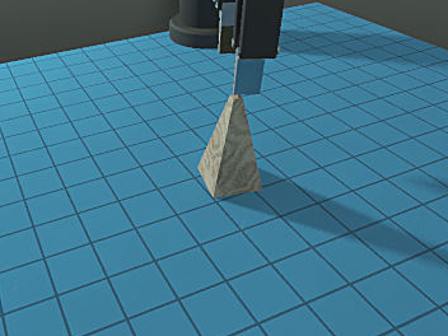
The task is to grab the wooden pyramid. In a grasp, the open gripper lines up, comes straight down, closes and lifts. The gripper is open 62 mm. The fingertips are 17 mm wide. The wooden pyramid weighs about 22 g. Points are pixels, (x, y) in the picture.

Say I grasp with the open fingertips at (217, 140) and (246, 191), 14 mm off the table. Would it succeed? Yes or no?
Yes
